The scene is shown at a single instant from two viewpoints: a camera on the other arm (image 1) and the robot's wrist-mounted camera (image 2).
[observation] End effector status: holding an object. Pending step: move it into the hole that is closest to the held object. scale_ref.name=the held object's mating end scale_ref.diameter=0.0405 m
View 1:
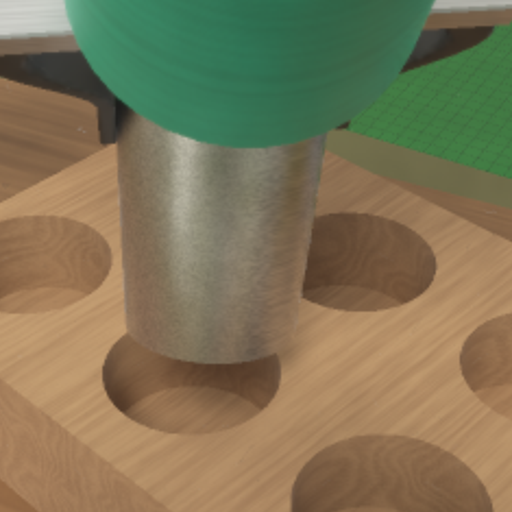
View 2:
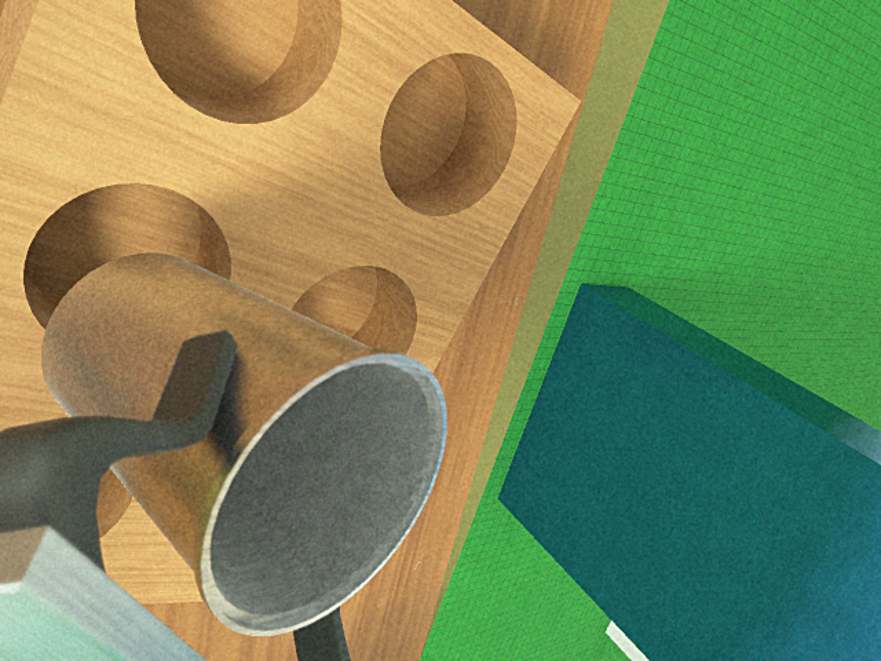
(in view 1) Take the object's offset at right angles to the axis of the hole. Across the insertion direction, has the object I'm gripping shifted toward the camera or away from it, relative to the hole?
It has shifted toward the camera.
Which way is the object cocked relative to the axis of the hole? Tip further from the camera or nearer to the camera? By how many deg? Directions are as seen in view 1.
14.7° nearer
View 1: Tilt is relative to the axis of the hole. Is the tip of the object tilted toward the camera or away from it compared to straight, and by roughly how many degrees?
Toward the camera, 14.7°
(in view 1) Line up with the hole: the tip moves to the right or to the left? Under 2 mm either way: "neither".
Left
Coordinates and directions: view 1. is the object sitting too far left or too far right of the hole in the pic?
too far right
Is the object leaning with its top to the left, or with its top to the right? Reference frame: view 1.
Top to the right
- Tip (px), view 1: (210, 324)
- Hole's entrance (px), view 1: (191, 370)
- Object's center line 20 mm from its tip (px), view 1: (214, 244)
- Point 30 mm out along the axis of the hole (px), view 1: (189, 275)
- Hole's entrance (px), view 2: (135, 277)
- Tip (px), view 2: (141, 341)
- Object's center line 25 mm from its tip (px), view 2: (202, 389)
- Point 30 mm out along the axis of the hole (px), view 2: (167, 335)
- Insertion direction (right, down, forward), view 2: [-0.54, -0.46, 0.71]
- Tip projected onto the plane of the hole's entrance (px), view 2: (122, 302)
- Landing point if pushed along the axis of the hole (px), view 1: (210, 384)
